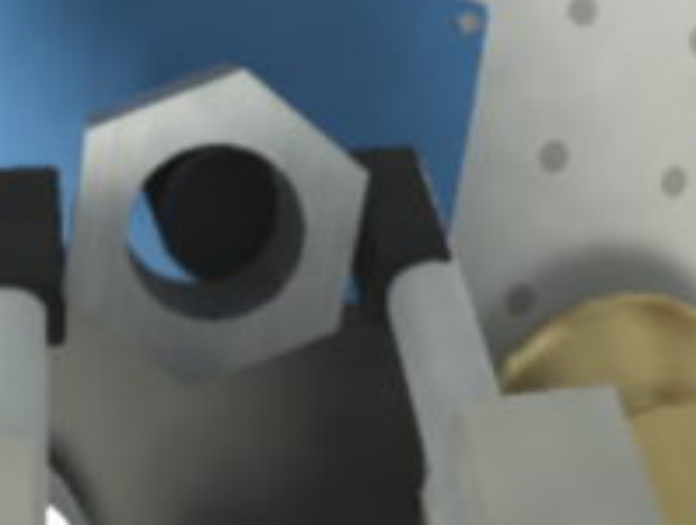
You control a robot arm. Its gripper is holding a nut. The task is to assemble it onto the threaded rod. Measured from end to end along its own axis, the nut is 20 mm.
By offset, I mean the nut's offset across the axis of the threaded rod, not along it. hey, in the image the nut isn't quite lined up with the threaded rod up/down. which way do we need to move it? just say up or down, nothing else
down

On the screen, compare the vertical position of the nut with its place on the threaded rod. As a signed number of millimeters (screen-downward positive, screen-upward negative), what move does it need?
+2.8 mm
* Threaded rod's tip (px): [231, 218]
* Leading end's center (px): [199, 206]
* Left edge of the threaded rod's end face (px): [163, 218]
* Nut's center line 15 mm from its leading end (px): [211, 225]
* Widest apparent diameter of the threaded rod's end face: 138 px
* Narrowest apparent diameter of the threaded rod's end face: 133 px
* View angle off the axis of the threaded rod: 14°

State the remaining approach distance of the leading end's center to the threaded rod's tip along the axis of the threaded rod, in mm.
Unclear when looking along the axis: probably 0 to 12 mm. A side view would help.
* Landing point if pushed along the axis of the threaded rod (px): [196, 201]
